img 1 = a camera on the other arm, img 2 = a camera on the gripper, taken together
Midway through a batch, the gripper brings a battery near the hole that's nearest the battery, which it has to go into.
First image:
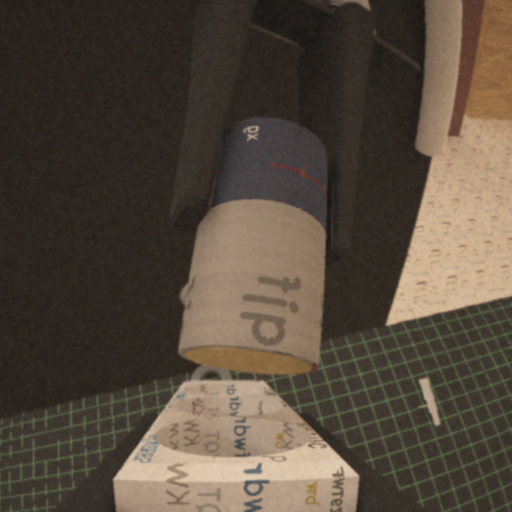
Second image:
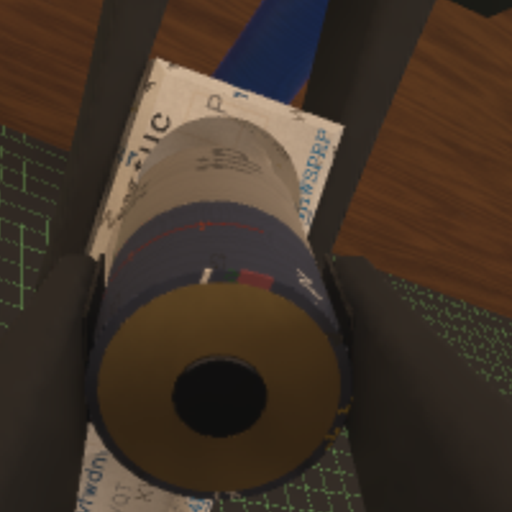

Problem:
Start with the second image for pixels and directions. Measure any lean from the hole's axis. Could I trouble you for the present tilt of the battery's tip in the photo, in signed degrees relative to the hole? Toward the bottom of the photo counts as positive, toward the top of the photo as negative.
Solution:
-10.1°
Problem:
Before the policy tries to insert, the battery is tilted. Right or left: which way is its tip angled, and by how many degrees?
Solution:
Right, 10.9 degrees
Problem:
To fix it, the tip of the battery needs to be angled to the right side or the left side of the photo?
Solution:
It needs to be angled to the left side.
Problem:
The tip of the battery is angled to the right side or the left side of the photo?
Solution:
It is angled to the right side.
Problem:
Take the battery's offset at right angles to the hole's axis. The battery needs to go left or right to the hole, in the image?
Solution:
Right
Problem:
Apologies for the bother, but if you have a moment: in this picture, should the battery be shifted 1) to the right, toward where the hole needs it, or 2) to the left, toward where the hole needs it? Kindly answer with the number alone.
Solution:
1
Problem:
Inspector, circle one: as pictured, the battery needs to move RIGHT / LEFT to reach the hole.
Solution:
Right
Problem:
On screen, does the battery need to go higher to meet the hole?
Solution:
Yes
